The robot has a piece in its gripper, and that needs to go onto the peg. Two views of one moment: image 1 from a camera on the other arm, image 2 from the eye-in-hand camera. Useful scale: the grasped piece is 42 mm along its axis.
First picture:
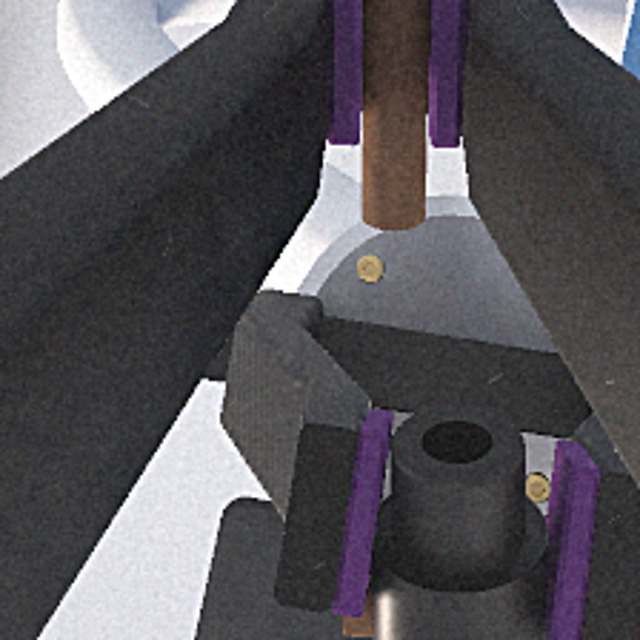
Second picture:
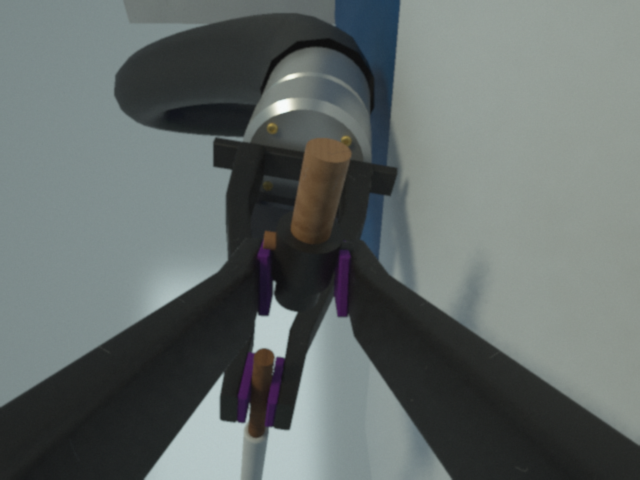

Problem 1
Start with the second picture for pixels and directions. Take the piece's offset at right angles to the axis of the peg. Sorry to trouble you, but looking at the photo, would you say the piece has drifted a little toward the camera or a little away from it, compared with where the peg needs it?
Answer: away
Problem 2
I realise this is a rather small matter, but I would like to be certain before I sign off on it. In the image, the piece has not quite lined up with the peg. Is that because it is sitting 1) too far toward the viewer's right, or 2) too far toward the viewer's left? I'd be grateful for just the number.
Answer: 1
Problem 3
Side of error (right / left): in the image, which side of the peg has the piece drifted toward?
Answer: Right
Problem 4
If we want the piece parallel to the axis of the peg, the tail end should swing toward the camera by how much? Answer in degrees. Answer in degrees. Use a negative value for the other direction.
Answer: 1.1
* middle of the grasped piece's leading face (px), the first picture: (457,441)
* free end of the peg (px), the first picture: (393,216)
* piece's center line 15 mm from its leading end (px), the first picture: (459,595)
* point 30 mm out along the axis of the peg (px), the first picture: (388,514)
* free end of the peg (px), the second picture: (264,356)
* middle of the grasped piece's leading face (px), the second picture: (296,295)
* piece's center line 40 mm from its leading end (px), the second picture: (326,158)
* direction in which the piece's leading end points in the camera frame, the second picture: [-0.18, 0.74, 0.65]
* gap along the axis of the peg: 16.2 mm
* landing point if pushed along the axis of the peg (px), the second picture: (289,334)
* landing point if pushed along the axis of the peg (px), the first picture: (463,265)
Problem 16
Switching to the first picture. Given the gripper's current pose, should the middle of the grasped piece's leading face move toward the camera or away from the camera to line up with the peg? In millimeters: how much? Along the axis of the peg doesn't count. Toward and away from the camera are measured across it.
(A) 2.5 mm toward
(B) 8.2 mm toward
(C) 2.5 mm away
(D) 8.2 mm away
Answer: D
